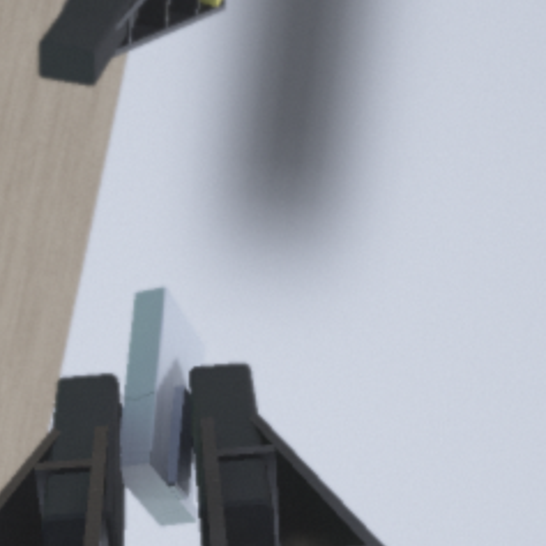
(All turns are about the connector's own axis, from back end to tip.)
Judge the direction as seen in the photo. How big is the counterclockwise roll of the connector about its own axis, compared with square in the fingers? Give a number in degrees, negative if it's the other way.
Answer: 19
